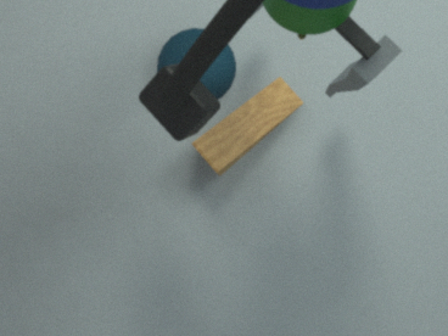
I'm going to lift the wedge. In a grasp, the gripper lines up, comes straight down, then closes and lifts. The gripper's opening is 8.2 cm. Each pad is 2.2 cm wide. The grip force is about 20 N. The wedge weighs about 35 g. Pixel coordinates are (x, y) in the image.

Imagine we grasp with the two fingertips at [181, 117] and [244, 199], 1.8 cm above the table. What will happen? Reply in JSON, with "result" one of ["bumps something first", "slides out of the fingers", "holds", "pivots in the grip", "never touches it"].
{"result": "holds"}
